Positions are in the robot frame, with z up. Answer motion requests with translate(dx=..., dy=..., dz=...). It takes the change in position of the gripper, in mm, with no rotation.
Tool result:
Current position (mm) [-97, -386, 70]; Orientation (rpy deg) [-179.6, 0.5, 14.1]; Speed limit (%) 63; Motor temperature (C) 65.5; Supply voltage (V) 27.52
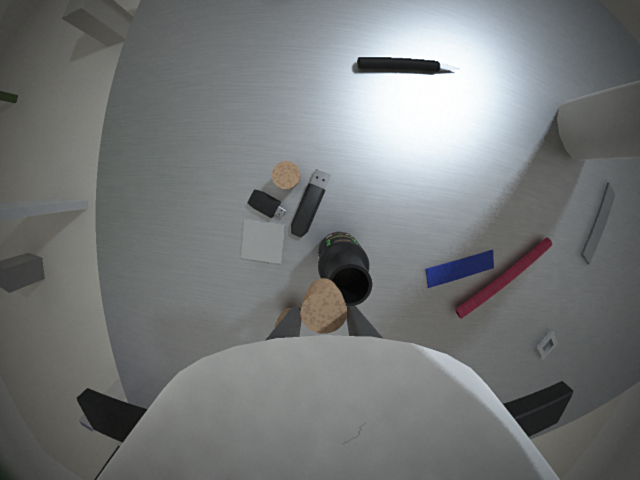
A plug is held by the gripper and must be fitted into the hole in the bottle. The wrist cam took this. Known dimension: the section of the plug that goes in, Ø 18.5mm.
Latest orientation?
[-179.6, 0.5, 14.1]
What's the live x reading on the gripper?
-97
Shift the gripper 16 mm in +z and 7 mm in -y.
translate(dx=0, dy=-7, dz=16)
